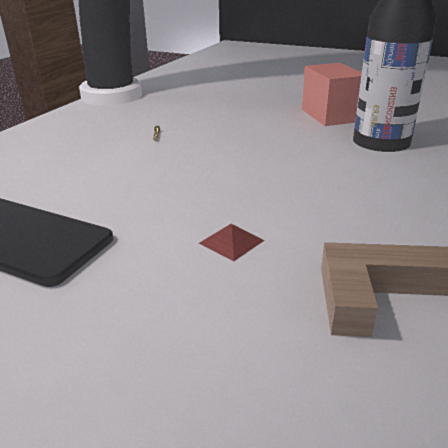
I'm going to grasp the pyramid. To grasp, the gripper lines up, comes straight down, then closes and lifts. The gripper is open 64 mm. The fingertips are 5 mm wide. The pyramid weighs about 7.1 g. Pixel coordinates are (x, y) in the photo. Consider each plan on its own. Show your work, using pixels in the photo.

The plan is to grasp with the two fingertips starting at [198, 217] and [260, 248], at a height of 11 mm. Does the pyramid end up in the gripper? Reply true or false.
Way in: clear.
The fingers overlap it by 5 mm from their tips.
They meet a corner or a slope.
That's too steep for friction to hold.
Answer: false

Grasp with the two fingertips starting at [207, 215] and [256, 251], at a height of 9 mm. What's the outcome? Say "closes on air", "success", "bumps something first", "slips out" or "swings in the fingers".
Way in: clear.
The fingers overlap it by 7 mm from their tips.
They meet a corner or a slope.
That's too steep for friction to hold.
Answer: slips out
